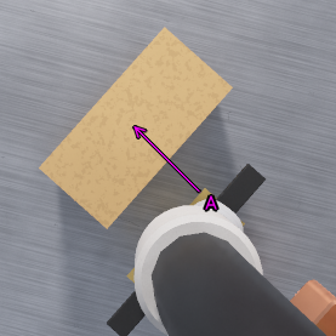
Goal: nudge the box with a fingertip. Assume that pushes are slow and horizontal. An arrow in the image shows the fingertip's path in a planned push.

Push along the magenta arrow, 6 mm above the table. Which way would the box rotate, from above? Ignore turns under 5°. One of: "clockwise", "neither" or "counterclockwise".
neither
